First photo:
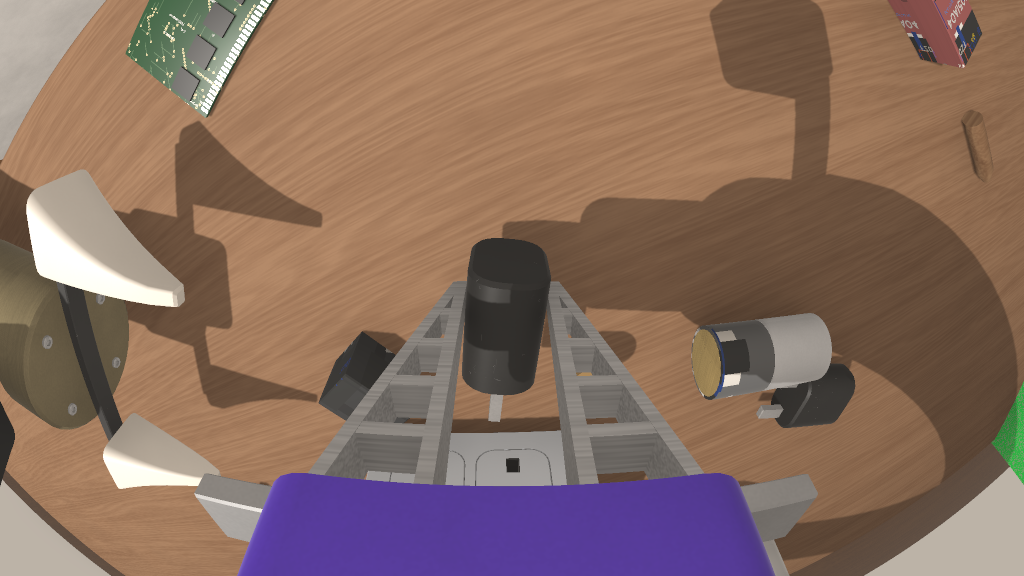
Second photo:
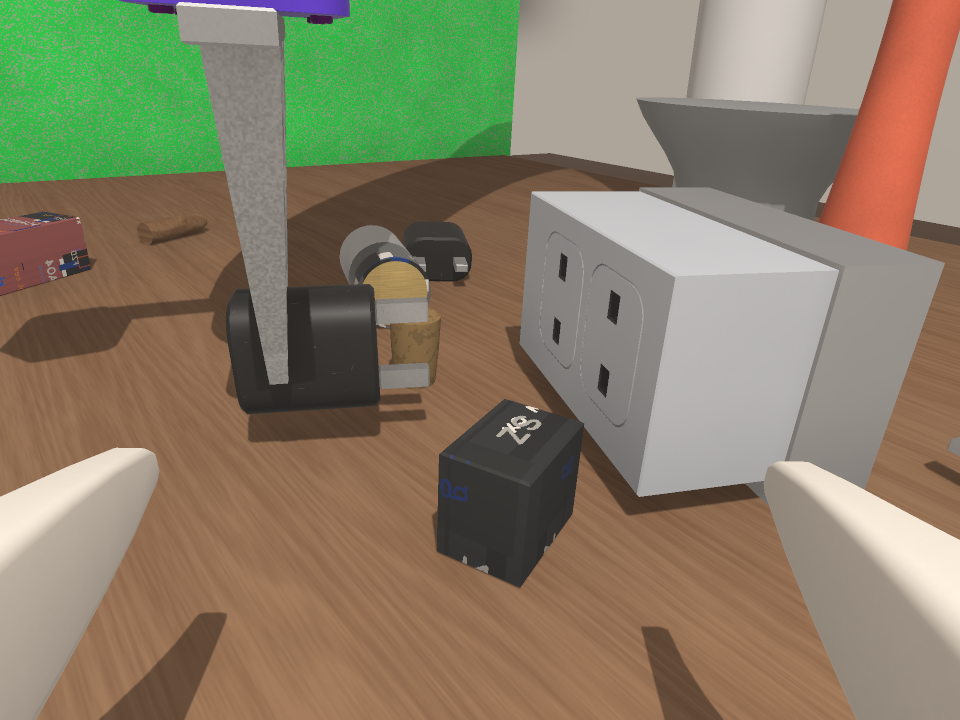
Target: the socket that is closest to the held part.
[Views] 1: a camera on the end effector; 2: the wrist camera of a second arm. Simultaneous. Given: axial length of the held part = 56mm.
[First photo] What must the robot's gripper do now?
Tilt the held part's rear end 5 degrees left and 2 degrees towards the camera, pivoting on its tip. Shift the held part 7.5 mm right and 9.2 mm towards the camera. Then push it straight in.
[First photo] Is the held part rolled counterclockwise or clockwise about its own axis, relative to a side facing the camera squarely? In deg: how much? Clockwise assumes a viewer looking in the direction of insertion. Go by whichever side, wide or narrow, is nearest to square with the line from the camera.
Counterclockwise, 3 degrees
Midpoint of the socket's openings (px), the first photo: [514, 485]
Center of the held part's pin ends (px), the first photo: [494, 395]
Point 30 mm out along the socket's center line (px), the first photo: [515, 440]
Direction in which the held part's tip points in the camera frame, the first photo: [-0.10, 0.89, 0.45]
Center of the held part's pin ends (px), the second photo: [428, 342]
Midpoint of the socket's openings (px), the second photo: [559, 299]
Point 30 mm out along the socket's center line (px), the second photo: [470, 303]
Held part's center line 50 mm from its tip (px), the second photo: [259, 351]
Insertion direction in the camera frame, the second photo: [0.97, -0.06, 0.25]
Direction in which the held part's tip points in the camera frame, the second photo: [0.99, -0.06, 0.15]
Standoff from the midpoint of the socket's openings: 44.8 mm
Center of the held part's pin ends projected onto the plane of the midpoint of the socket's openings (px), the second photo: [564, 334]
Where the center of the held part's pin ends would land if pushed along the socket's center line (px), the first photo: [496, 468]
